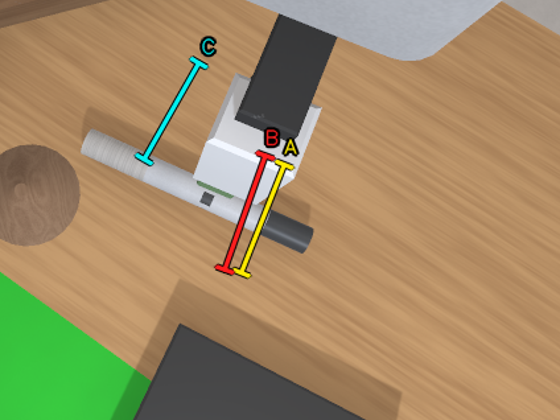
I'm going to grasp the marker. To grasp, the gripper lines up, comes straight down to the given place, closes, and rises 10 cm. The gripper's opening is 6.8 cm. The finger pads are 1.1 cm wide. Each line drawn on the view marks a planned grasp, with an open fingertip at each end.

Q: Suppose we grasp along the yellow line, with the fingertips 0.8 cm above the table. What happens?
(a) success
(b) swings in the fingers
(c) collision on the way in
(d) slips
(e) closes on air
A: a
